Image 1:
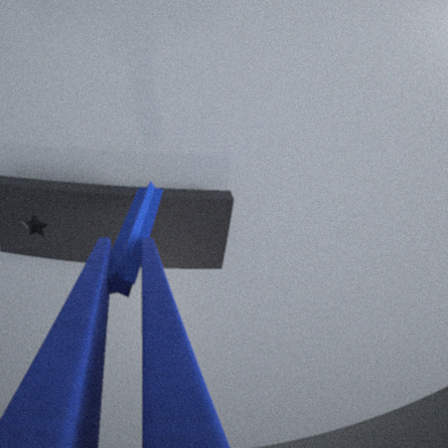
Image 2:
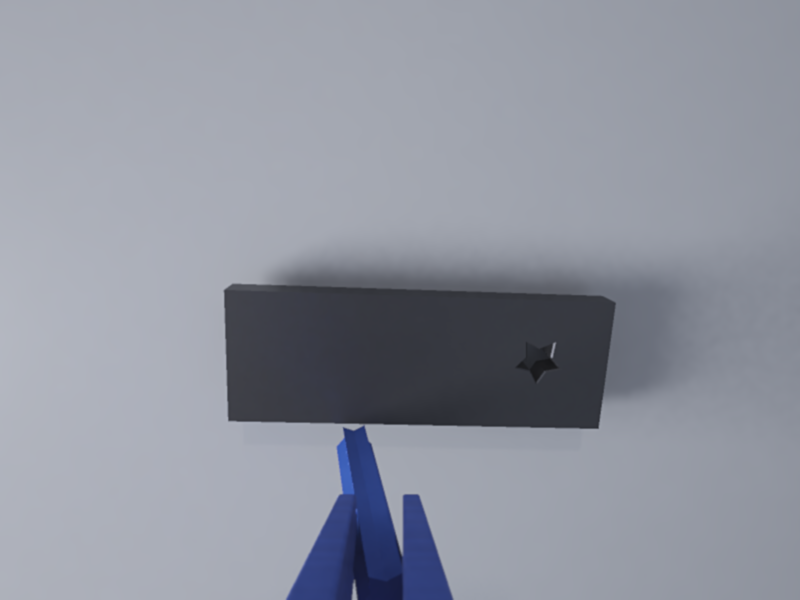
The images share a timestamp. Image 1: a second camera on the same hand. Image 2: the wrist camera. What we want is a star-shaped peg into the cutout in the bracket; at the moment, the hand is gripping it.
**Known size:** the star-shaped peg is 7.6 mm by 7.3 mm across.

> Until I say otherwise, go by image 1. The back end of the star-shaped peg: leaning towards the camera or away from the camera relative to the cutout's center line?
away

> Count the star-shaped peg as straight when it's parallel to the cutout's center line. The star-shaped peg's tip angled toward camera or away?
toward

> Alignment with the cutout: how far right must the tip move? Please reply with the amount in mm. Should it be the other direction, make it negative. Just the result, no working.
-32

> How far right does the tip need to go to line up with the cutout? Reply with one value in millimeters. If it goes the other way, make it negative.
-32

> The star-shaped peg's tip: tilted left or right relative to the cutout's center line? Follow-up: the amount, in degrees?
right, 7 deg

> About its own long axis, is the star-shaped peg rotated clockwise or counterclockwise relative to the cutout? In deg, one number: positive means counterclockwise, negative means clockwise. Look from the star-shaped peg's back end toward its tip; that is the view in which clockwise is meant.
2

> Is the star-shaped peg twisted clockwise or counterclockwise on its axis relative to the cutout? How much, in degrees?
counterclockwise, 2 deg

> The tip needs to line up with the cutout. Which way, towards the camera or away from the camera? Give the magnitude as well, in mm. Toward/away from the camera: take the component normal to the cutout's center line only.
away, 29 mm
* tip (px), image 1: [150, 192]
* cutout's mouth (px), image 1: [35, 226]
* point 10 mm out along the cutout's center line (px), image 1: [26, 242]
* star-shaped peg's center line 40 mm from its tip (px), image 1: [122, 271]
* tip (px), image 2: [353, 439]
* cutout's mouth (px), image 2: [538, 361]
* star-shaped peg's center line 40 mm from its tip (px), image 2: [381, 570]
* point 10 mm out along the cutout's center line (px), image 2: [553, 378]
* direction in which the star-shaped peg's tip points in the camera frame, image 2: [-0.18, -0.21, 0.96]
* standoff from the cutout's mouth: 2 mm
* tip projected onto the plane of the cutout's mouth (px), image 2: [354, 435]
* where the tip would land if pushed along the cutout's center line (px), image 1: [151, 189]
